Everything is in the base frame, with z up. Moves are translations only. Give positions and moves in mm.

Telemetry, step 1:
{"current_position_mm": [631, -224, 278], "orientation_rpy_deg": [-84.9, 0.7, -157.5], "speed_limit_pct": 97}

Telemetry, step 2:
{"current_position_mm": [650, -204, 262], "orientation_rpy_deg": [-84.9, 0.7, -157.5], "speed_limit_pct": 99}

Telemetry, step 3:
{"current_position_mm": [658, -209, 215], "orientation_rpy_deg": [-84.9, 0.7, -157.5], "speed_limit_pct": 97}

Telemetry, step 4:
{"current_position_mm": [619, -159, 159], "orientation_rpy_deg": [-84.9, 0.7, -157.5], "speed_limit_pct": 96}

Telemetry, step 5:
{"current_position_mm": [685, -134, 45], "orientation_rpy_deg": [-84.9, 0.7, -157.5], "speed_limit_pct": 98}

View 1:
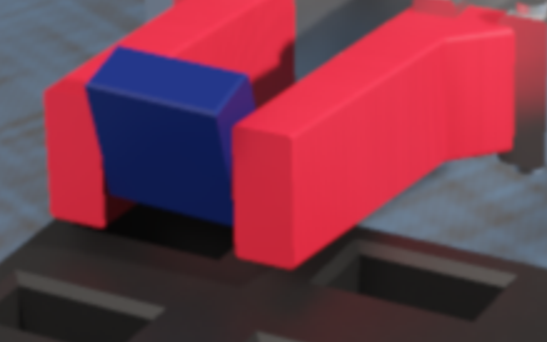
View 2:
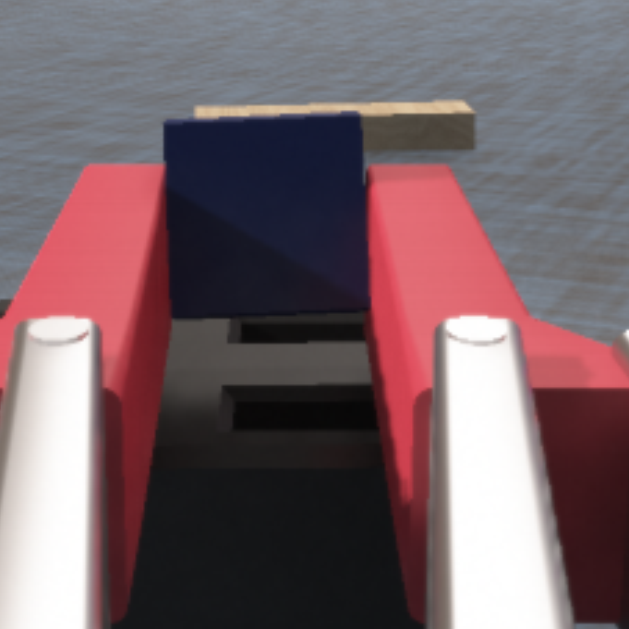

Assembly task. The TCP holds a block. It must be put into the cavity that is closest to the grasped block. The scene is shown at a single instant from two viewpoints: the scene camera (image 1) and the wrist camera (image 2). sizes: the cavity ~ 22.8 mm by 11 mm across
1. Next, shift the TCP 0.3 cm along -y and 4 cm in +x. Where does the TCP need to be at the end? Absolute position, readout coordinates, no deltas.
[725, -137, 45]

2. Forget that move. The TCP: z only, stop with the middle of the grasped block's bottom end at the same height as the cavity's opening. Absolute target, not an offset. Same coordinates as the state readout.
[685, -134, 36]
